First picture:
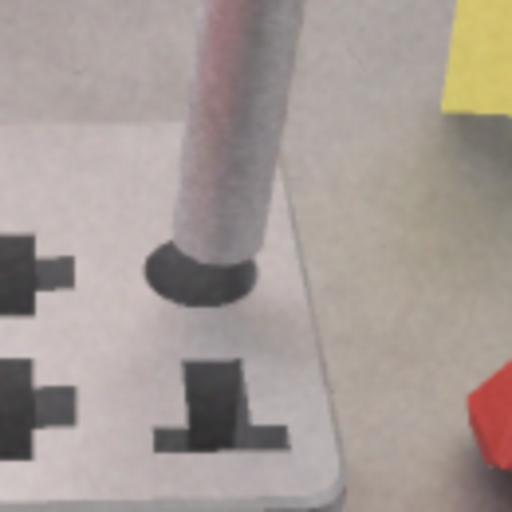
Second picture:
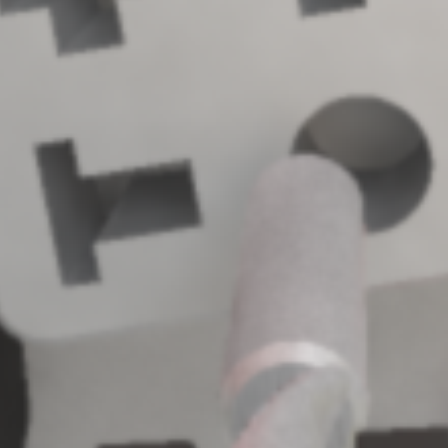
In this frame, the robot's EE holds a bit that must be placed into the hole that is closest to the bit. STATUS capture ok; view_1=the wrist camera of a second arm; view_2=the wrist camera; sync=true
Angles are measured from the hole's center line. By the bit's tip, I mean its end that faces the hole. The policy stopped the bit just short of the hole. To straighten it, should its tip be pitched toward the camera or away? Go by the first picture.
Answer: Its tip should be pitched away from the camera.
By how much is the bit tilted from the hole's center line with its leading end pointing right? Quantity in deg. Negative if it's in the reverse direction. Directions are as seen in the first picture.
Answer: -4
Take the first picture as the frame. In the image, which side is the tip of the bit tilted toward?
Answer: Left
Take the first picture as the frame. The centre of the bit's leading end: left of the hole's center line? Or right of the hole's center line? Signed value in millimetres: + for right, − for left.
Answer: 1.5
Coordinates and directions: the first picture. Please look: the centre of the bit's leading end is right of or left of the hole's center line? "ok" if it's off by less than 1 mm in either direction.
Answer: right
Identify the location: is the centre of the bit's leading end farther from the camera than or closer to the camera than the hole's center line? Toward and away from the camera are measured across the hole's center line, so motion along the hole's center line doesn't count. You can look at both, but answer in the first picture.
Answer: closer
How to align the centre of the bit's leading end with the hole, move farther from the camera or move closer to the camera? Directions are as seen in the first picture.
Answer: farther
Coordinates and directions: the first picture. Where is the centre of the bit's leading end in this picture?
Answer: (216, 244)
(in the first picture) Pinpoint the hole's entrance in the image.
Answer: (200, 271)
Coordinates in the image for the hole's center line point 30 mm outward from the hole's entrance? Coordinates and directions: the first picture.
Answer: (215, 41)
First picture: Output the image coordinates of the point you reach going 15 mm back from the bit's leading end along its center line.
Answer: (233, 126)
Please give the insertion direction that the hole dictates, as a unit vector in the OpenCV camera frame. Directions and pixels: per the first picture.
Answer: [0.00, 0.72, 0.70]
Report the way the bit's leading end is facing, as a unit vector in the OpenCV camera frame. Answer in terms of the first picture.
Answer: [-0.06, 0.73, 0.68]
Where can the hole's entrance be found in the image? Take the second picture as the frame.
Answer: (361, 165)
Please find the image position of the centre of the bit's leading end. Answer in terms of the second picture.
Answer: (305, 206)
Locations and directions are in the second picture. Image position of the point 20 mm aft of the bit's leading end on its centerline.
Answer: (300, 289)
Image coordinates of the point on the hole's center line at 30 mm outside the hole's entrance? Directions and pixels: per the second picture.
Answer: (350, 261)
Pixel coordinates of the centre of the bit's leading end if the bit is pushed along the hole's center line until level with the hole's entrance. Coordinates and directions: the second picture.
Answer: (310, 183)
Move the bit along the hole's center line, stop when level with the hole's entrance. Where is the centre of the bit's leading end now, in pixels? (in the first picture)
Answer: (212, 298)
